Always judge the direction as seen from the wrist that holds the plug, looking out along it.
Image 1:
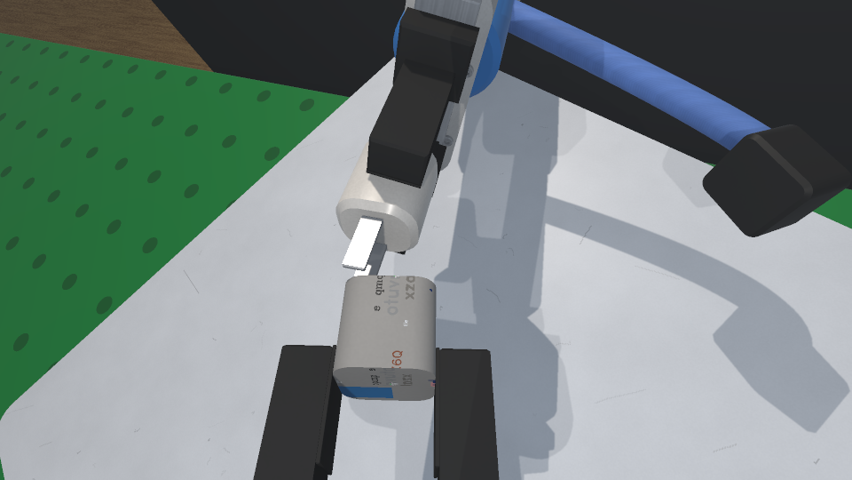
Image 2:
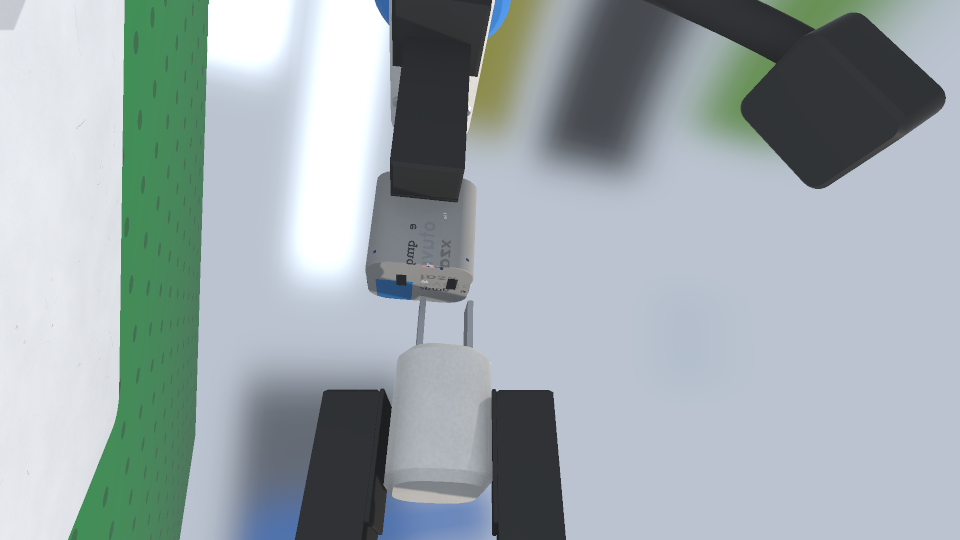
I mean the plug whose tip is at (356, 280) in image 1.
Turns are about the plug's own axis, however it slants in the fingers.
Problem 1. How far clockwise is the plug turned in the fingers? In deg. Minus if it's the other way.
+11
